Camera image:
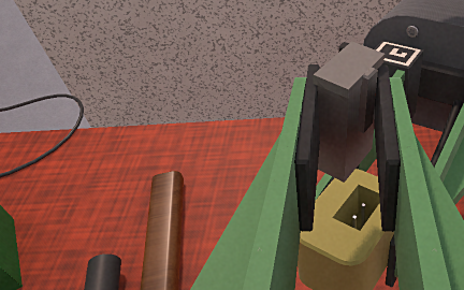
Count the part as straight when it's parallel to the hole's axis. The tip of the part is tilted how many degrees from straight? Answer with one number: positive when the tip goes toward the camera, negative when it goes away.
-4.1°

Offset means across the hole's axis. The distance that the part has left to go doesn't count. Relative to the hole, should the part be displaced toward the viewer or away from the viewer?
Away from the viewer

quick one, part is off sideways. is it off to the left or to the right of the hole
to the left

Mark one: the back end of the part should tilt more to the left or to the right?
left

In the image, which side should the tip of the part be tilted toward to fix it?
Right

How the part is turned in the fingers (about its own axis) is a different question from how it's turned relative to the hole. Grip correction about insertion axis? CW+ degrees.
-31.6°

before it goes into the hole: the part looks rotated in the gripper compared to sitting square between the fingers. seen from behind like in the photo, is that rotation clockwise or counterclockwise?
clockwise
